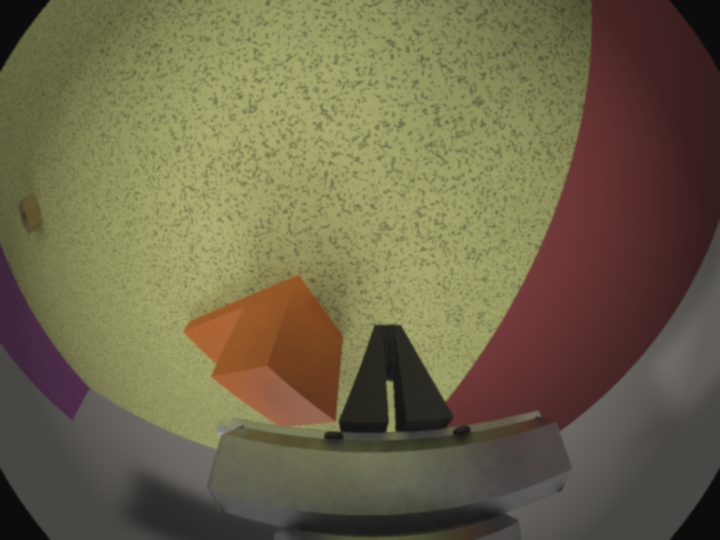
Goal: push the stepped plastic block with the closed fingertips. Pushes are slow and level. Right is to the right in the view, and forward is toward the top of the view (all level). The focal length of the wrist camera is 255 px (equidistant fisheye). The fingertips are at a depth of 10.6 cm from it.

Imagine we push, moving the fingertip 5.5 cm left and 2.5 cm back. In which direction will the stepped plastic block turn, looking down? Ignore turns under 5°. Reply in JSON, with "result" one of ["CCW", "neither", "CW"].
{"result": "CCW"}
